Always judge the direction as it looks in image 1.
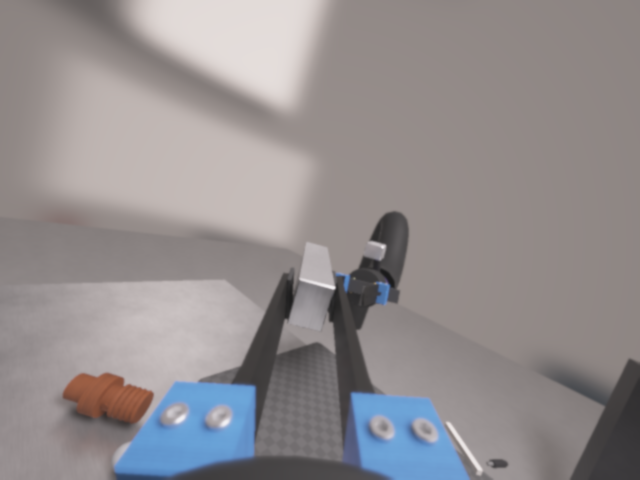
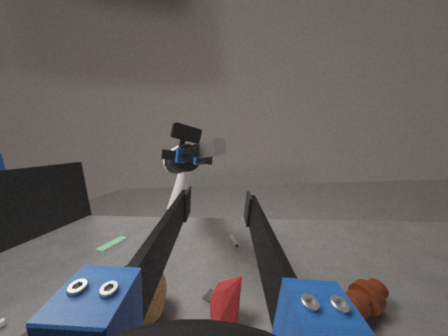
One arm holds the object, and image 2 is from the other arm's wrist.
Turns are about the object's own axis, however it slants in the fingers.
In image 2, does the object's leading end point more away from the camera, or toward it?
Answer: Toward
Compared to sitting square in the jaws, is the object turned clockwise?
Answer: Yes
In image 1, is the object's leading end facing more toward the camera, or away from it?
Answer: Away
